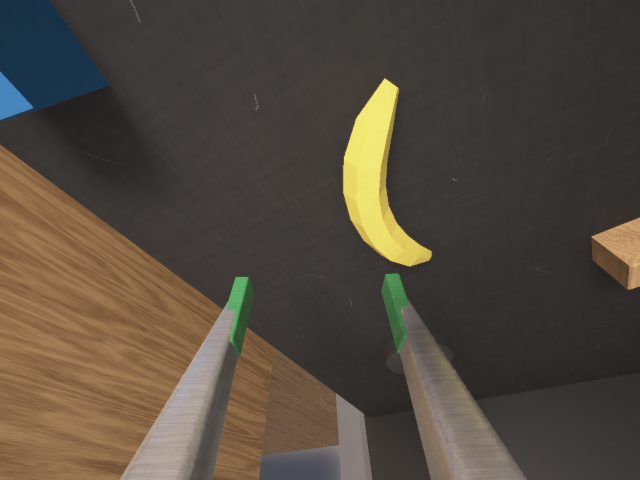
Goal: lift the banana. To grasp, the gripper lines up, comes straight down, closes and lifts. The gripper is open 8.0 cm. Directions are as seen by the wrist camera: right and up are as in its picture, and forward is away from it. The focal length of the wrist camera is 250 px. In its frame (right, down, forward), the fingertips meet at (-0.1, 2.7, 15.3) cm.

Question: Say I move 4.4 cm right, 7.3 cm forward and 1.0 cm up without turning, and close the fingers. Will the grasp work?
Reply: No.

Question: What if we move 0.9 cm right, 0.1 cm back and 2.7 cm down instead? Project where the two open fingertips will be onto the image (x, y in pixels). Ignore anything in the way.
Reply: (265, 330) and (397, 327)

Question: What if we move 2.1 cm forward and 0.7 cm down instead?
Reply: (260, 290) and (375, 288)
